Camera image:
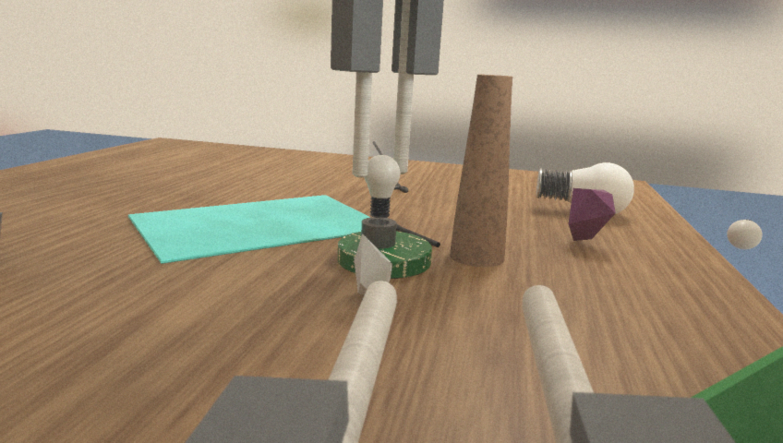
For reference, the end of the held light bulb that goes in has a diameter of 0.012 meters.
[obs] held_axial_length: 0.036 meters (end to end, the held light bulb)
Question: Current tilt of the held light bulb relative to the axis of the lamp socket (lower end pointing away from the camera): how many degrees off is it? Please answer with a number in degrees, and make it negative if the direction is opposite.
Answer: 0
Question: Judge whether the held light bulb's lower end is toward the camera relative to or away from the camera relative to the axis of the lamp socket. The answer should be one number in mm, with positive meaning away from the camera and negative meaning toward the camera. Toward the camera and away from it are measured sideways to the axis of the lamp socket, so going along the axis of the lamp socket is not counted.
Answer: 0.1
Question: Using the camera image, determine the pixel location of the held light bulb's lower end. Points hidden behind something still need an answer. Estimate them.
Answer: (379, 215)
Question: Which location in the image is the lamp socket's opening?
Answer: (379, 221)
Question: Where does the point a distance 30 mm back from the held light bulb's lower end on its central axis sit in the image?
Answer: (382, 164)
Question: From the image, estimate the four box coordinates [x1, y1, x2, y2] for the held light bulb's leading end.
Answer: [369, 212, 389, 218]
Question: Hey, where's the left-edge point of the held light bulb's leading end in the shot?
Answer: (369, 215)
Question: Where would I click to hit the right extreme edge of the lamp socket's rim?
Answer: (390, 222)
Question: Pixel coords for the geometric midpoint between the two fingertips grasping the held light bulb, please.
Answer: (380, 174)
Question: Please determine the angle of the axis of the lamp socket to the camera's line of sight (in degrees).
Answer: 74°
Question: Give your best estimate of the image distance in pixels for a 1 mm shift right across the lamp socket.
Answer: 1.7
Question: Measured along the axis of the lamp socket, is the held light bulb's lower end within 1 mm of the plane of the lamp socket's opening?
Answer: No
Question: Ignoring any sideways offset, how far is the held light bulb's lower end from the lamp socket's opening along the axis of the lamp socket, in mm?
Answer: 3.9 mm
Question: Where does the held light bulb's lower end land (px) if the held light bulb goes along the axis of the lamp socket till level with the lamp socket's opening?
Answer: (379, 221)
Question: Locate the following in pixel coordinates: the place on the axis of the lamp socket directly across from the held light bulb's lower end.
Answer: (379, 215)
